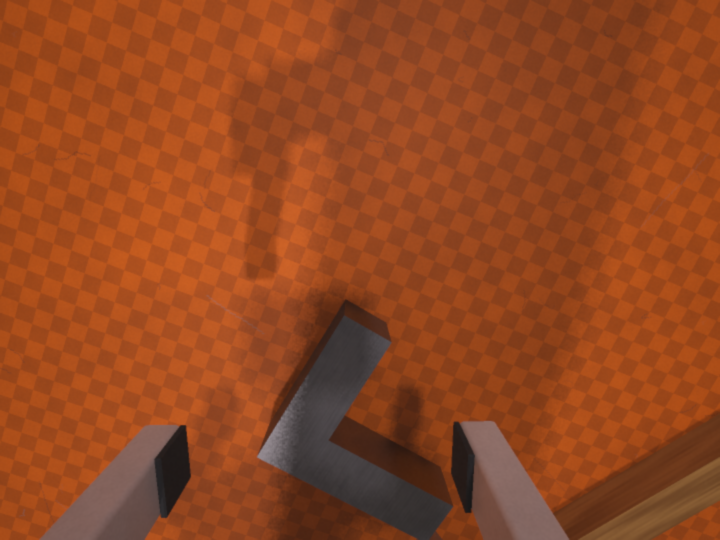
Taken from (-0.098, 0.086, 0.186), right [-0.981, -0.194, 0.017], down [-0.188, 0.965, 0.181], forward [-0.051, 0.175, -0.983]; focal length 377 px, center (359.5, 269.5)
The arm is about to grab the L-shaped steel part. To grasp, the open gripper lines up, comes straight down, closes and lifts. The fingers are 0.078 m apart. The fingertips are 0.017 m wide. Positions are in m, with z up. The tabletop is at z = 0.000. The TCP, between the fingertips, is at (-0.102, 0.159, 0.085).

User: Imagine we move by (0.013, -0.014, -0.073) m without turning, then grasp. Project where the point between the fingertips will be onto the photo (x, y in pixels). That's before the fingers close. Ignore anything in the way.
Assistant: (312, 319)

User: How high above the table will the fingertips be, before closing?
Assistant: 0.012 m

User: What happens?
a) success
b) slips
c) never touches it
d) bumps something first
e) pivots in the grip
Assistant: e

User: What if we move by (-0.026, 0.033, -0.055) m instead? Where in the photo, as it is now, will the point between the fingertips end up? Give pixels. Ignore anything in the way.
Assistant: (373, 443)

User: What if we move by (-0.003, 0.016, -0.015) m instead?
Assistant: (325, 463)
